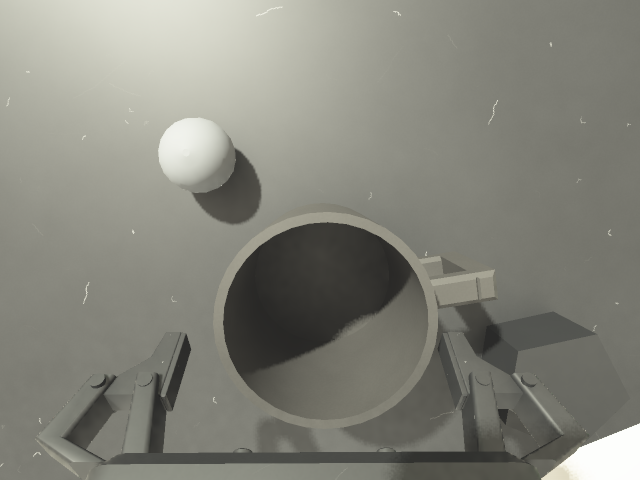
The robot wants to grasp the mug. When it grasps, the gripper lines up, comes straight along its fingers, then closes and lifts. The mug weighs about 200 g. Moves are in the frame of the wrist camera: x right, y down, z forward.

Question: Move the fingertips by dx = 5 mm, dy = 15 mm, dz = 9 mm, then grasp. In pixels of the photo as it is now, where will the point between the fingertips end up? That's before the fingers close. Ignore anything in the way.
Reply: (328, 372)

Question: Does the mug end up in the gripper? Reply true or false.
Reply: false
